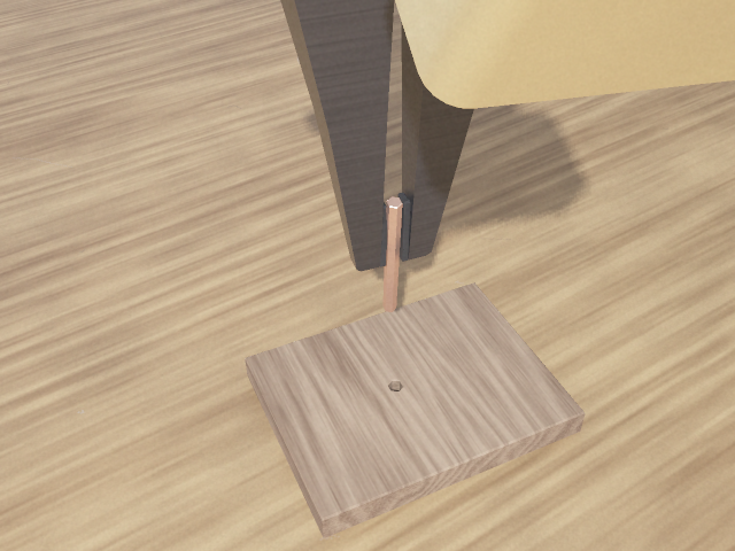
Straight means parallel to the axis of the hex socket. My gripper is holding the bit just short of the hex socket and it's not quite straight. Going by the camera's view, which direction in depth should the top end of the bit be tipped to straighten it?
Away from the camera
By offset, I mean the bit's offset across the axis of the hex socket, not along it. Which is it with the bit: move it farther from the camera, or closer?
Move it farther from the camera, 1.1 mm.
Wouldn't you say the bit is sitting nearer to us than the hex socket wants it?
Yes
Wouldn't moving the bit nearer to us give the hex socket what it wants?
No
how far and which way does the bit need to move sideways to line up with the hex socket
2.5 mm right
